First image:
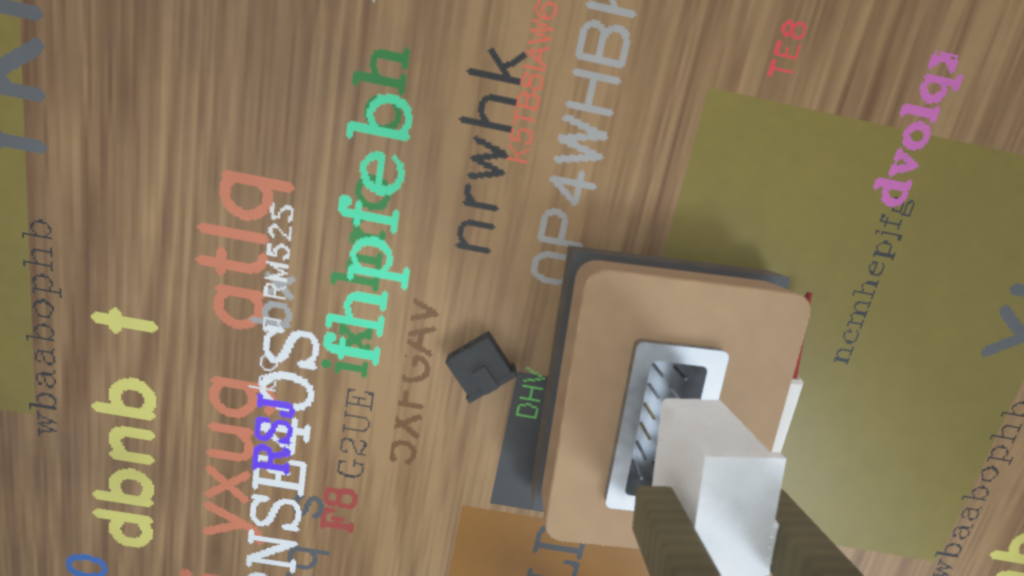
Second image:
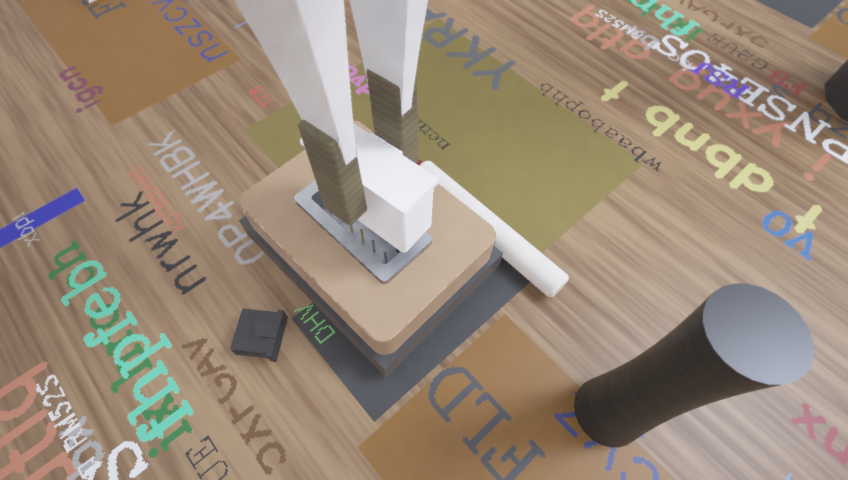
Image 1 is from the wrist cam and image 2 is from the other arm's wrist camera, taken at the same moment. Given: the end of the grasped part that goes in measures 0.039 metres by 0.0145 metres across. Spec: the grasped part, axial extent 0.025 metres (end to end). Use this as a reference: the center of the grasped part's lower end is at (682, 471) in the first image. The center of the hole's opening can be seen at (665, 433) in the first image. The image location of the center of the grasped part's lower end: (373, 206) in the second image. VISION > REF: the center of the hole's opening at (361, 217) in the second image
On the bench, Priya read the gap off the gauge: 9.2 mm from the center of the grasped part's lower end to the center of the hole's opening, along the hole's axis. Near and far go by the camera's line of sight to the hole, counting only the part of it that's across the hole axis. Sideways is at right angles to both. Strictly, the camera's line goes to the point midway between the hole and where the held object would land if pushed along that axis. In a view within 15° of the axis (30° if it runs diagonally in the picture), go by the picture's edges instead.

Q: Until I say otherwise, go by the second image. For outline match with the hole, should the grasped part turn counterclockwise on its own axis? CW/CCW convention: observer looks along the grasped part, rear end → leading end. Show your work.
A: Across its leading end, its midline runs from (358, 221) to (387, 193)
Matched to the hole, that would run from (357, 220) to (389, 194)
So it's rolled about 5° counterclockwise
So: no

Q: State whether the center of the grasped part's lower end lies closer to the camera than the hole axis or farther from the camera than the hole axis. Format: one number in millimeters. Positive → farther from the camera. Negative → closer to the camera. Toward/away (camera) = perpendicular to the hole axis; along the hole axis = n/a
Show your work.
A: The second image: leading end at (373, 206), hole at (361, 217)
The first image: leading end at (682, 471), hole at (665, 433)
Let g be the gap along the axis, d the offset away from the second image's camera, and s the offset to the right in the second image
s ≈ 4.6 mm
In the second image it looks 2.8 mm out along the axis: 0.55 g + 0.84 d - 0.02 s = 2.8
In the first image it looks 9.5 mm out along the axis: 0.57 g - 0.21 d + 0.79 s = 9.5
Solving: g = 9.3 mm, d = -2.7 mm
So: -2.7

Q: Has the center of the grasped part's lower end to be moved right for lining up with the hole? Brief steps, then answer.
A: Leading end at (373, 206), hole at (361, 217)
Gap along the axis ≈ 9.2 mm
Pushed straight in, it lands at (375, 221)
Its miss has a component of 13.3 px right
Scale that way ≈ 2.86 px/mm
Offset = 13.3 / 2.86 = 4.7 mm
So: no
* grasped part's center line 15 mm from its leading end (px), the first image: (708, 514)
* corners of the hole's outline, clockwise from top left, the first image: (651, 360), (708, 366), (677, 500), (624, 495)
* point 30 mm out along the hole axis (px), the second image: (351, 162)
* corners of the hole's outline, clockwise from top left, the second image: (309, 197), (340, 174), (415, 238), (384, 265)
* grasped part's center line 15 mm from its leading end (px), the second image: (370, 179)
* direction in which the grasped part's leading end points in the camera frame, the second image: [-0.01, 0.49, 0.87]
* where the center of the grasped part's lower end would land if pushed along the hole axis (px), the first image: (669, 450)

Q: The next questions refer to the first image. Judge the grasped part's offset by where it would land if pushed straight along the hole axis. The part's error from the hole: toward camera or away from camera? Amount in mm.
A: Away from camera, 5.2 mm.

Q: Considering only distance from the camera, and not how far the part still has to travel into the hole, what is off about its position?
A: It is too far from the camera

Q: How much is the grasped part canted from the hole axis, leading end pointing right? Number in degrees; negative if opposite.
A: 0
